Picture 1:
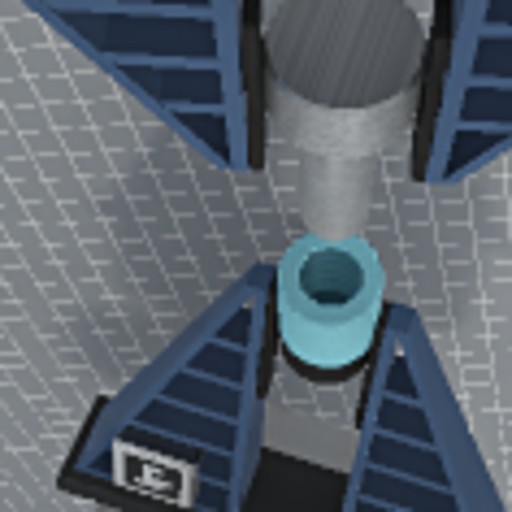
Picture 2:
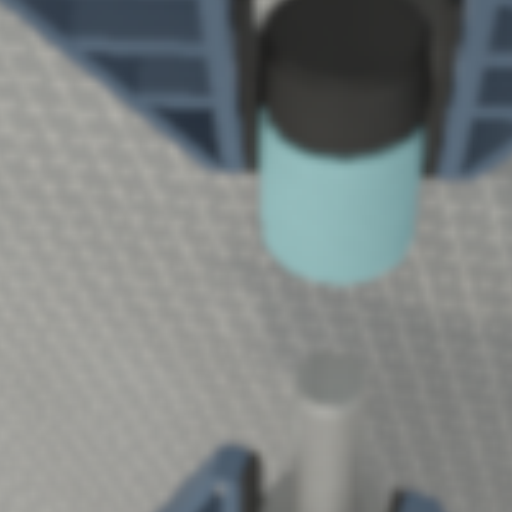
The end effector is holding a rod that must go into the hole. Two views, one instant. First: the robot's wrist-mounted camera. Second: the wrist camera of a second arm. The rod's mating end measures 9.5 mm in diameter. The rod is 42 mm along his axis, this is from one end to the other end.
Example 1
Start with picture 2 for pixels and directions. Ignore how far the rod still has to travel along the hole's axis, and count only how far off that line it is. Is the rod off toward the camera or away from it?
toward
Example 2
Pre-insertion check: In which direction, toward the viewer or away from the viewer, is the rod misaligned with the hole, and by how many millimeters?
Toward the viewer, 1.6 mm
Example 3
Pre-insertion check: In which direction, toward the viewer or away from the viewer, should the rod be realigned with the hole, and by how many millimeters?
Away from the viewer, 1.6 mm
